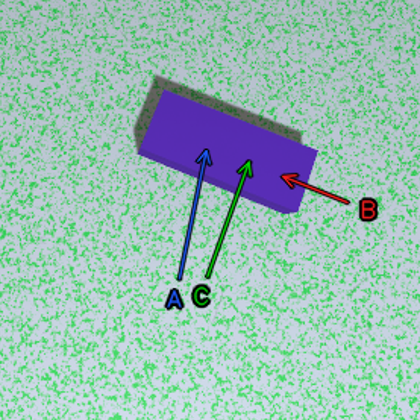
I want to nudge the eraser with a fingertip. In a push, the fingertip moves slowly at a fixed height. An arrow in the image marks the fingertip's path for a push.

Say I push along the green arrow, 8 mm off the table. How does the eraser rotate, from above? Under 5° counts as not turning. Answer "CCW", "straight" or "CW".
CCW
